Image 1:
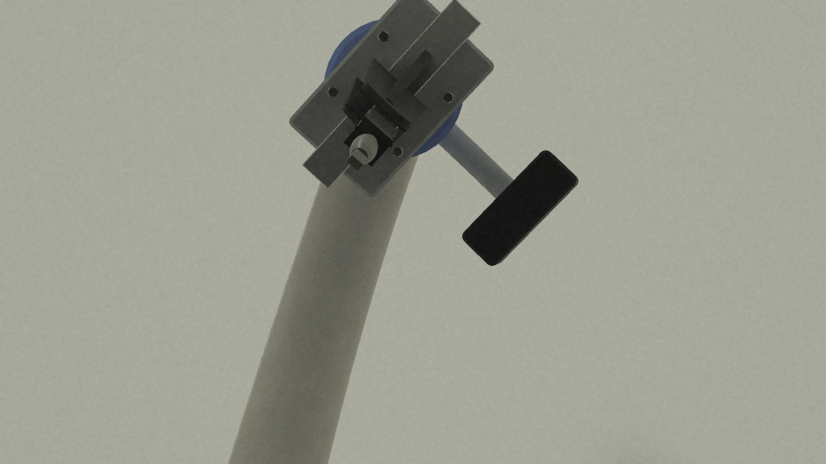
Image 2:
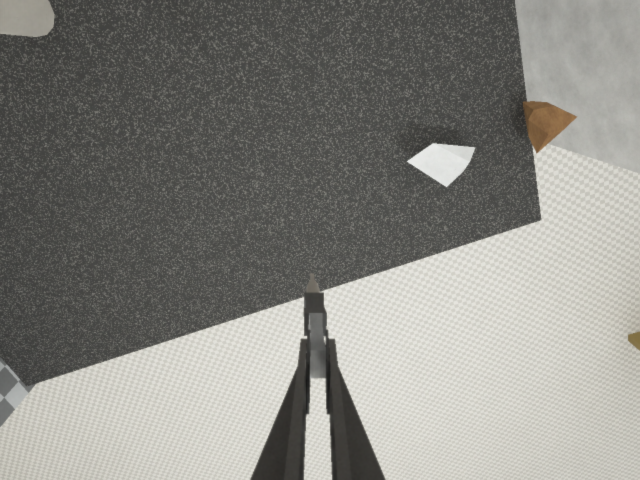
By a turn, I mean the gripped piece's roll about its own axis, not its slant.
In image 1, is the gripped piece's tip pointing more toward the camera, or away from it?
toward
